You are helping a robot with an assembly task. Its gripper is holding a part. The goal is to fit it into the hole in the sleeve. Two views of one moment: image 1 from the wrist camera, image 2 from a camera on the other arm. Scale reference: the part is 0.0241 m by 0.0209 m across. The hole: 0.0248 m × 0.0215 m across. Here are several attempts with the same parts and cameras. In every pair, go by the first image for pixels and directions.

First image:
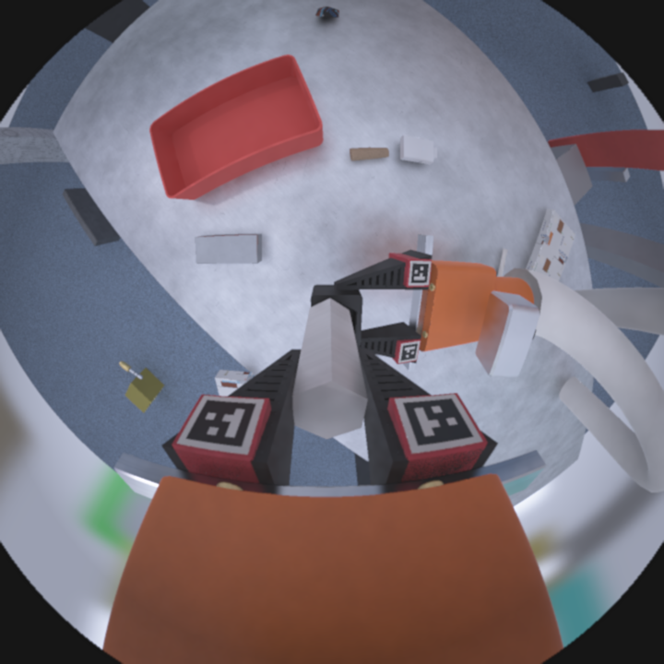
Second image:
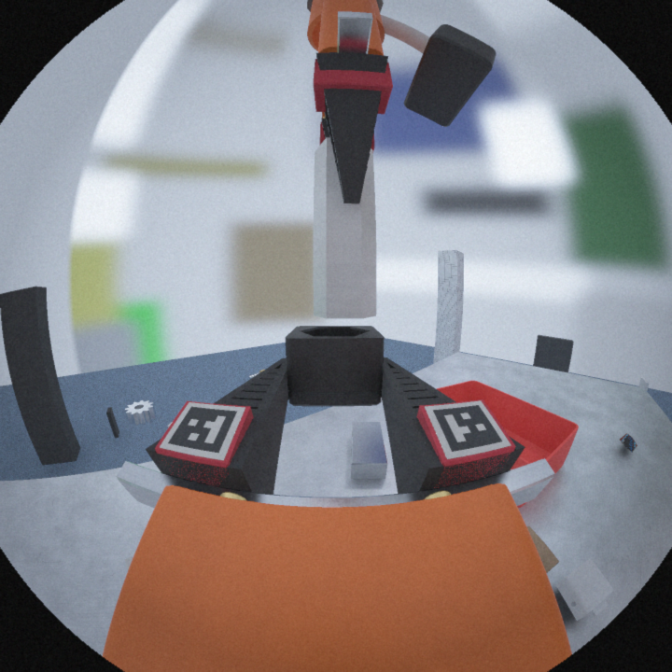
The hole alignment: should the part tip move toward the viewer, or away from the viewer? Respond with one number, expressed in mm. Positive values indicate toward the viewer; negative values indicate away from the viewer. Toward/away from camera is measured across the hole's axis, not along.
-4

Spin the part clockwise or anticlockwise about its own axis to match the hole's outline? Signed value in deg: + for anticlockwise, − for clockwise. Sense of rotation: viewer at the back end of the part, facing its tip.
4

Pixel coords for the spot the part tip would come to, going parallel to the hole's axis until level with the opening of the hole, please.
(328, 316)

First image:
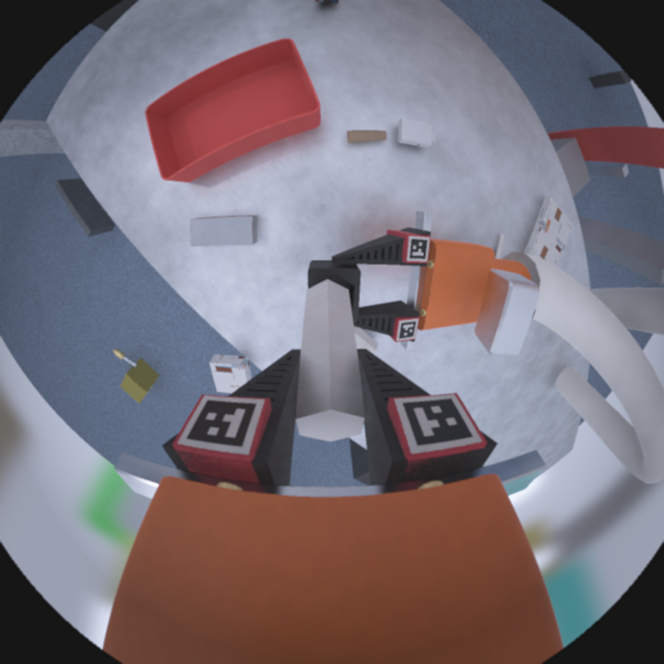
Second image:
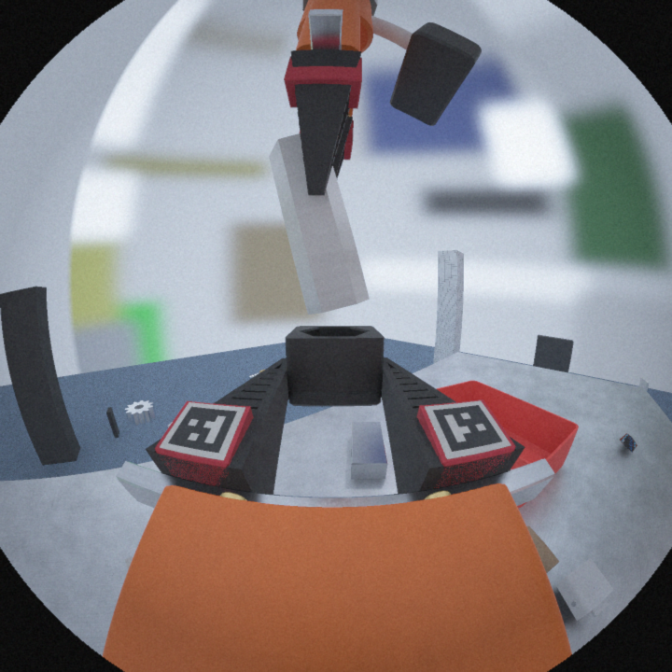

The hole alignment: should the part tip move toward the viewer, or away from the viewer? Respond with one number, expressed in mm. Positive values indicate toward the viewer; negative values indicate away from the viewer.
-2

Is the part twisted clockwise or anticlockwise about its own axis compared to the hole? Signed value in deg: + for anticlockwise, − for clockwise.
1

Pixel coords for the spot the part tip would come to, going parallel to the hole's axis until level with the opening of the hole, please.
(327, 294)

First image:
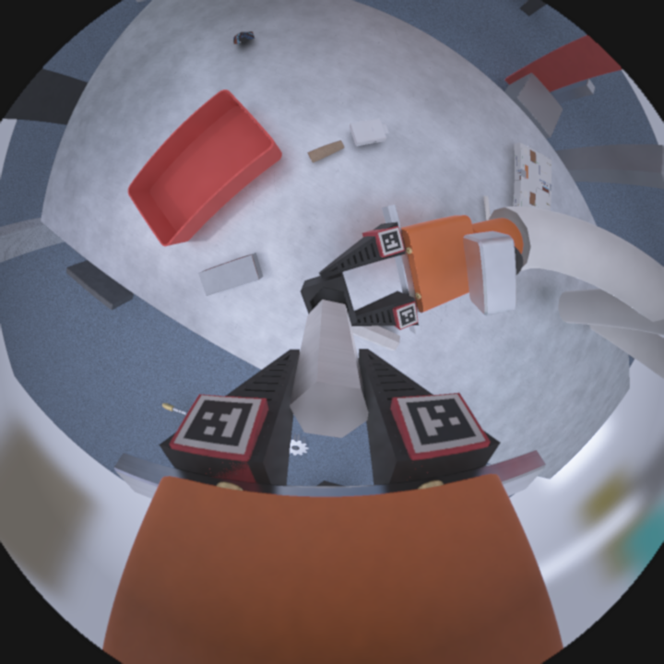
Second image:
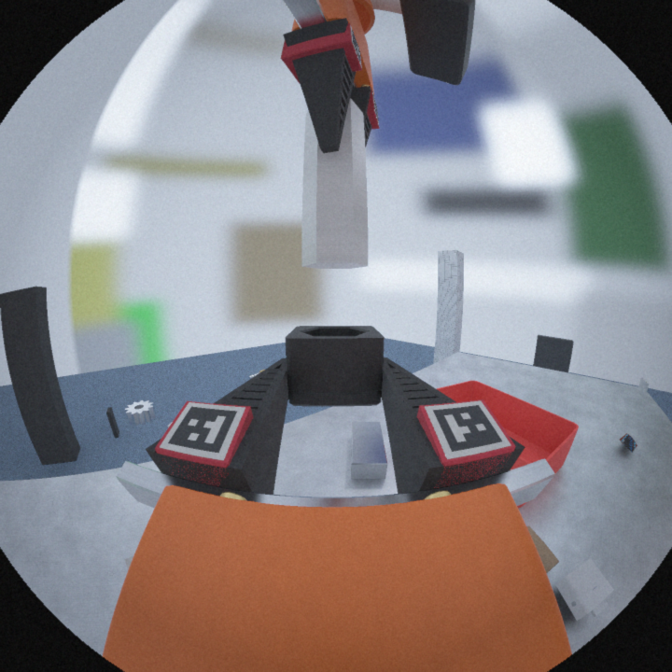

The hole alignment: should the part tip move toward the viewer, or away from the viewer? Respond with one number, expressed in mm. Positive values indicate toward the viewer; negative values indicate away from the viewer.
0

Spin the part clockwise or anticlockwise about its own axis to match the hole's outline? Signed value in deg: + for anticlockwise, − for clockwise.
0

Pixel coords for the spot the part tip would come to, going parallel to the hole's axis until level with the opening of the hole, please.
(329, 305)

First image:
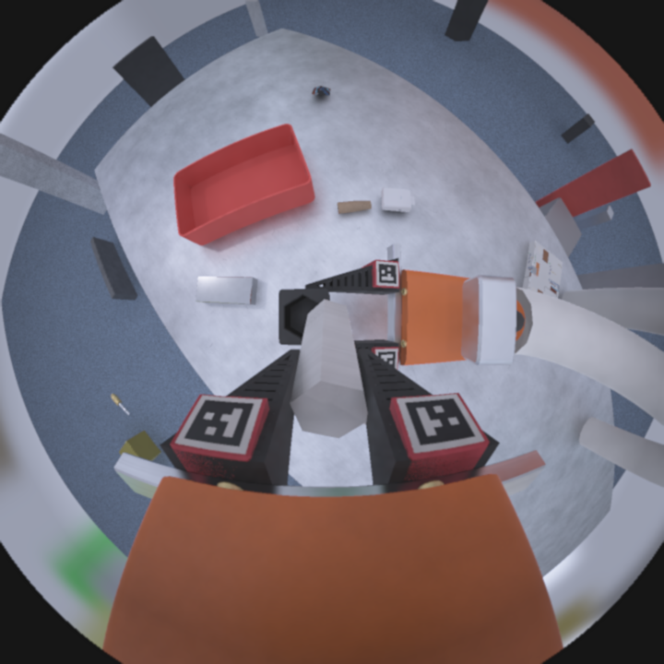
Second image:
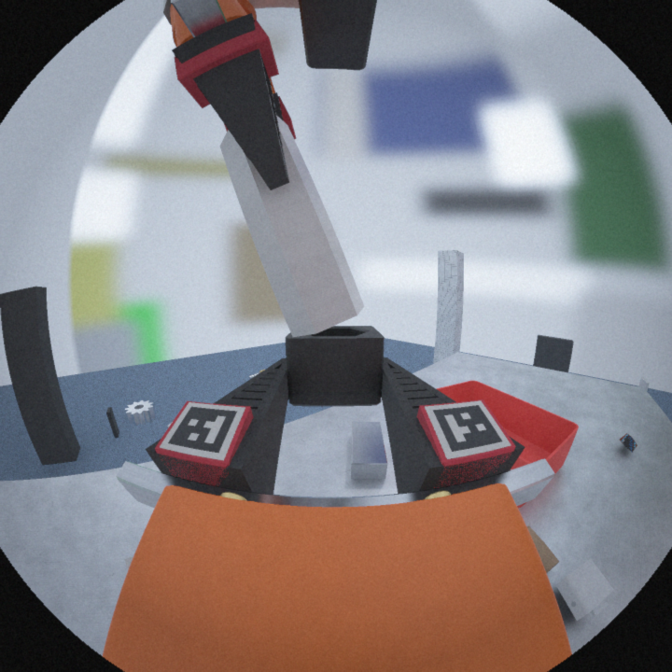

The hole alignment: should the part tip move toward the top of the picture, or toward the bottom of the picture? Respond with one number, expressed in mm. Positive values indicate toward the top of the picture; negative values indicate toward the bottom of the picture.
2

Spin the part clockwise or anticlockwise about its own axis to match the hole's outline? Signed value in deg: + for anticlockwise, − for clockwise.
-13

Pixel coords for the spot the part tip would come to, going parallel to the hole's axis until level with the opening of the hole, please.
(330, 319)

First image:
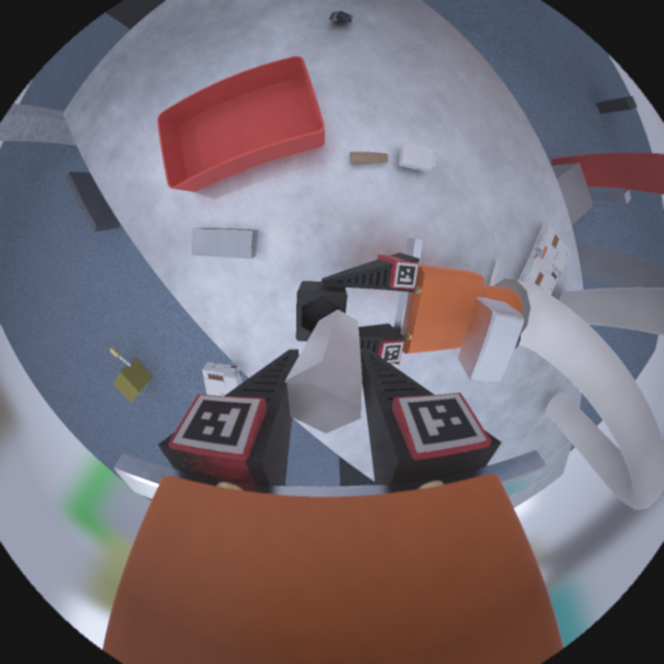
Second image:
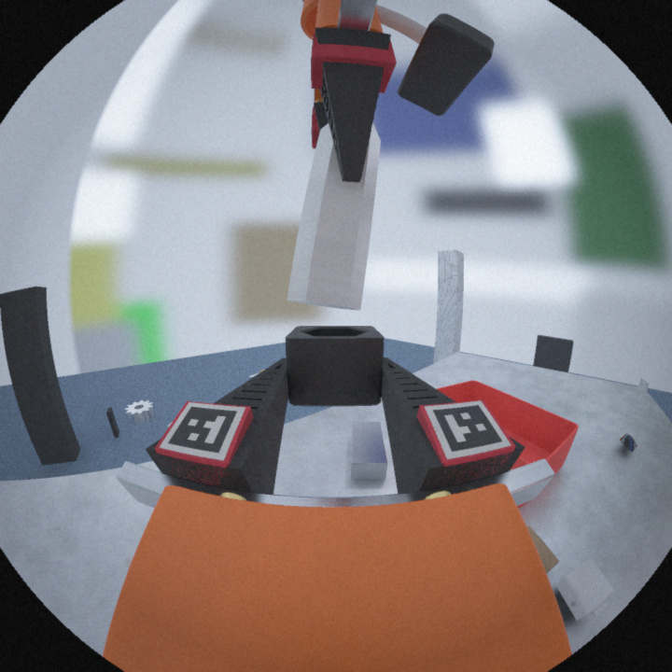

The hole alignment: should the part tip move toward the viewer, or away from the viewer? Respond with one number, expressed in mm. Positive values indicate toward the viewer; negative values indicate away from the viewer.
4

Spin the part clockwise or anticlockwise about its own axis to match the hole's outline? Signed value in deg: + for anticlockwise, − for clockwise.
-6

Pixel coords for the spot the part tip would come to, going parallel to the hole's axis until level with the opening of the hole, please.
(337, 324)

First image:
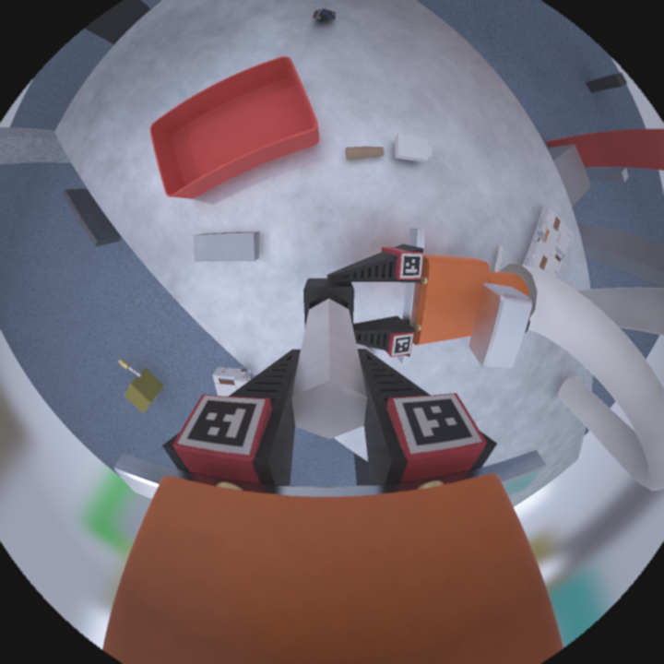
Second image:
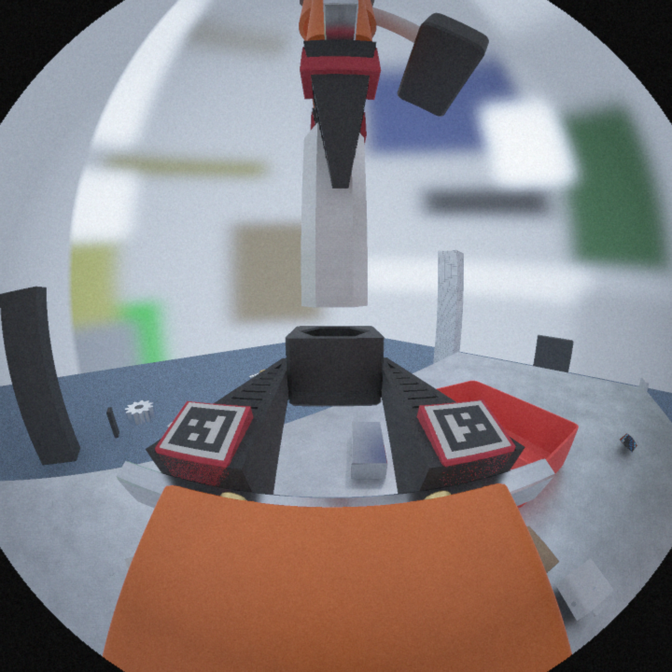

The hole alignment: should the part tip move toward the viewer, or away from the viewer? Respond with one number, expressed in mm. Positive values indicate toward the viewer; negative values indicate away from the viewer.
0

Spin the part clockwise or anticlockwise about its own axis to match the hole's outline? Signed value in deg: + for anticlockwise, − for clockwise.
0

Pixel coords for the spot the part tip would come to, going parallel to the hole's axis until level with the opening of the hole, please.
(328, 313)
